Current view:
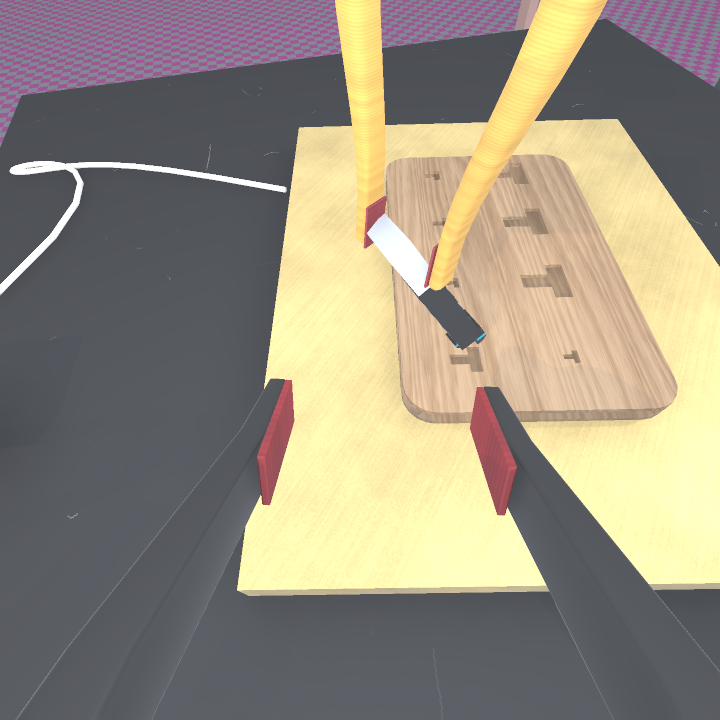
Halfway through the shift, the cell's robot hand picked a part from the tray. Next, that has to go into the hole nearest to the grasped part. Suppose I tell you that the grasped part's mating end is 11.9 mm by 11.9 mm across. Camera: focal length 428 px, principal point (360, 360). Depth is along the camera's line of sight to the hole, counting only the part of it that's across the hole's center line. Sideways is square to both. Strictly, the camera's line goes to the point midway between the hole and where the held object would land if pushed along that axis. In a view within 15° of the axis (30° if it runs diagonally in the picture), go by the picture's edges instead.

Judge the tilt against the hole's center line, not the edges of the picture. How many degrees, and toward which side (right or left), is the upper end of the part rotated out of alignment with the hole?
31° to the left
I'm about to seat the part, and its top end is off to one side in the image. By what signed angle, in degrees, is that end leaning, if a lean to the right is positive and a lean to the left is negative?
-31°
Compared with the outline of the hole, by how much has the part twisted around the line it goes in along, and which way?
Anticlockwise, 22°.
